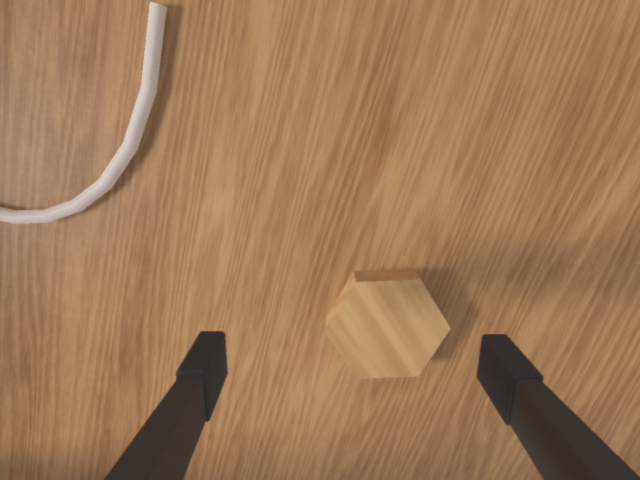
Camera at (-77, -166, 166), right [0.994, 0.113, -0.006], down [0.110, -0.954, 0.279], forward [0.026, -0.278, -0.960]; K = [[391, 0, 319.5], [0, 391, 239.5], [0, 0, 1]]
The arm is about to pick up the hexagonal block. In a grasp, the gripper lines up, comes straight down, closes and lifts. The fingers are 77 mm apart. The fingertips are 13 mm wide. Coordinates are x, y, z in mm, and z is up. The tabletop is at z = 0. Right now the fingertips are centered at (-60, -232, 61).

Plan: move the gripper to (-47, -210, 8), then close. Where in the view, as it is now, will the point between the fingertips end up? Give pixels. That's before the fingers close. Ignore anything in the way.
(382, 243)

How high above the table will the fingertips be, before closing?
8 mm

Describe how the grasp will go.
The fingers miss it, and close on air.
